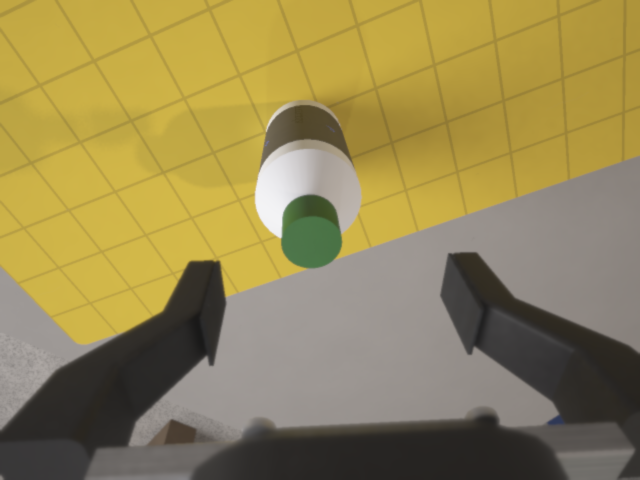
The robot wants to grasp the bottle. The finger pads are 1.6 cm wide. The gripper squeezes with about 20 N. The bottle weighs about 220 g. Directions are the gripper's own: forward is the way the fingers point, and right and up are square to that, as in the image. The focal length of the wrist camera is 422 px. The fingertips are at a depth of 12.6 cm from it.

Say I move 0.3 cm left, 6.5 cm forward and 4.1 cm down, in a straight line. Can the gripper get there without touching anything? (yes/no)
yes

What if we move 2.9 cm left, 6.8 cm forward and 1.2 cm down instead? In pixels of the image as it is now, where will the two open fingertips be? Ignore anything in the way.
(181, 213) and (329, 209)

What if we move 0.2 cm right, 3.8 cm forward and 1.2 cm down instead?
(245, 248) and (413, 243)
